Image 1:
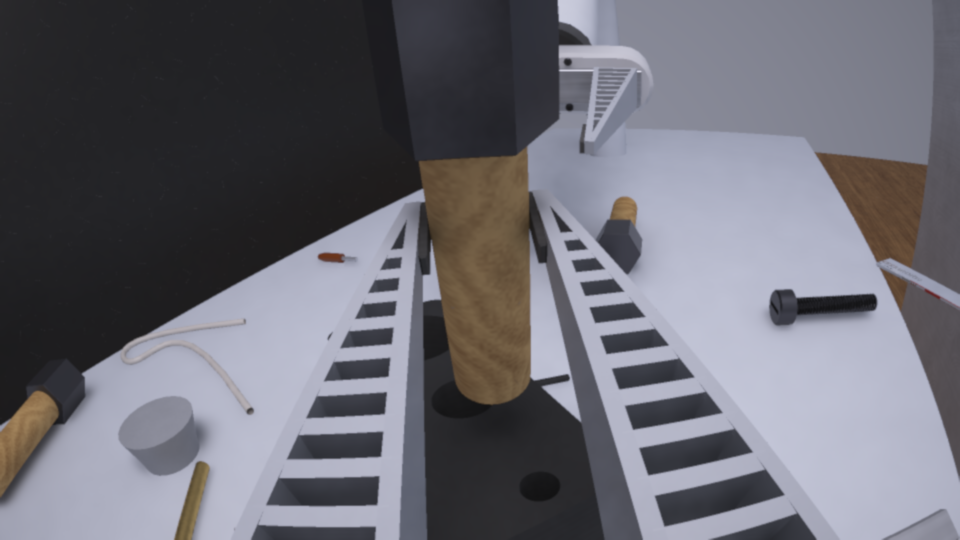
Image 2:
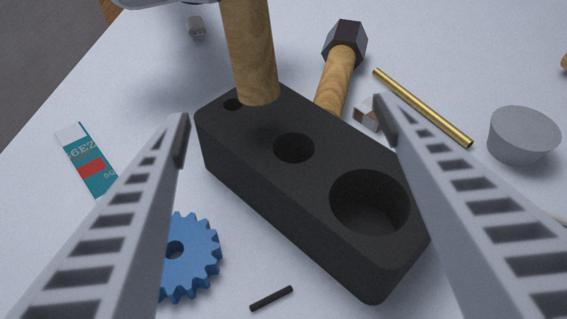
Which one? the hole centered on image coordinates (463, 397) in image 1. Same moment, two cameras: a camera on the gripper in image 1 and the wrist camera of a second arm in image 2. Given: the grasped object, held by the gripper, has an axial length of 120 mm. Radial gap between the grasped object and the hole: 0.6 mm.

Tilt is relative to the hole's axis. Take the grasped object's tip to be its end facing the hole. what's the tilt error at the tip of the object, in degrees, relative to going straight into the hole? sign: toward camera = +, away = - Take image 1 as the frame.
-16°
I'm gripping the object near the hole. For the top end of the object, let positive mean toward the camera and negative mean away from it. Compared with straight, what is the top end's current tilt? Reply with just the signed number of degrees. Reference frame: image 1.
16
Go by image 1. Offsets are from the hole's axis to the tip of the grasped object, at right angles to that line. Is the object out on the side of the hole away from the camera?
No
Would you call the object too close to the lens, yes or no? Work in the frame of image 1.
Yes
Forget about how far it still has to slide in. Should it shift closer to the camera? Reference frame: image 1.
No
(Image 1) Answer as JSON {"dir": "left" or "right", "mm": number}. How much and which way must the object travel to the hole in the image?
{"dir": "left", "mm": 11.2}
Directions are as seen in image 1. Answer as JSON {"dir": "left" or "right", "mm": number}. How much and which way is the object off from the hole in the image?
{"dir": "right", "mm": 11.2}
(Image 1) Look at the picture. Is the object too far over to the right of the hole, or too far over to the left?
right
